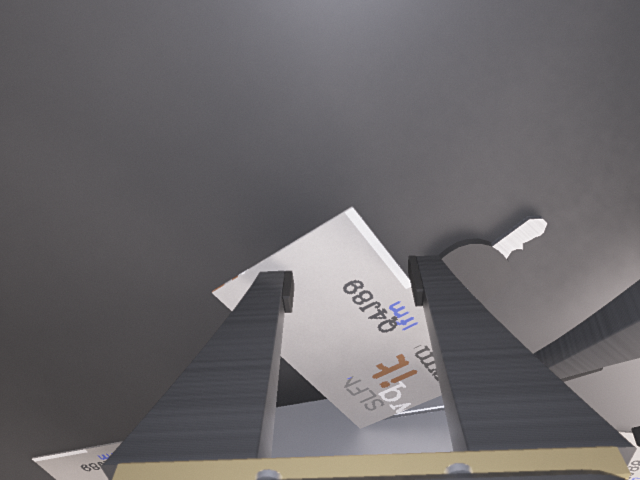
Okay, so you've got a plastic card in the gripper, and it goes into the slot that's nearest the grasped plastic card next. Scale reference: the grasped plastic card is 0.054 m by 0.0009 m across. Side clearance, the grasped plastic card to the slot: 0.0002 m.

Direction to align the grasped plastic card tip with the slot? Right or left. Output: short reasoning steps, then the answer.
Tip at (419,403), slot at (427,410)
Gap along the axis ≈ 9.0 mm
Pushed straight in, it lands at (423,417)
Its miss has a component of 5.4 px left
Scale that way ≈ 2.56 px/mm
Offset = 5.4 / 2.56 = 2.1 mm
Answer: right
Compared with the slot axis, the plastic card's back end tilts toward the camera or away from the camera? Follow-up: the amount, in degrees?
away, 3 degrees
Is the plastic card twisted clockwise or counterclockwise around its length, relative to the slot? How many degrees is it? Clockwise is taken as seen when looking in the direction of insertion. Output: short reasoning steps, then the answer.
Across its tip, its midline runs from (363,426) to (481,377)
Matched to the slot, that would run from (363,425) to (482,378)
So it's rolled about 1° counterclockwise
Answer: counterclockwise, 1 degree
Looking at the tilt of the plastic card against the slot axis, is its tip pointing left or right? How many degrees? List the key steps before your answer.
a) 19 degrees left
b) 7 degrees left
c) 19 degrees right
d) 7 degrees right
Tip at (419,403)
50 mm back along its center line: (345,324)
If it were straight, that would be at (392,309)
The difference has a component of 49.8 px left
At about 3.04 px/mm, that's 49.8 / 3.04 = 16.4 mm
Its back end leans asin(16.4 / 50) = 19° that way, so its tip points right
Answer: c
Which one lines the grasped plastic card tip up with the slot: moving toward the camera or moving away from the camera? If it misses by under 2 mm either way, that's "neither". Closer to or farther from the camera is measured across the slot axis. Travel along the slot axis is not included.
away
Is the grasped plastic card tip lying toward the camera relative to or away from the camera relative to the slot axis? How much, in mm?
toward, 2.6 mm
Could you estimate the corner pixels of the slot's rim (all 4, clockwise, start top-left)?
(363,419), (495,398), (495,401), (363,421)
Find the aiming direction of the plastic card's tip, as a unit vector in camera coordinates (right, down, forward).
[0.58, 0.68, 0.44]
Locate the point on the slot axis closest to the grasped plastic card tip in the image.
(423,396)
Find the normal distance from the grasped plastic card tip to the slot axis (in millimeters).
3.3 mm
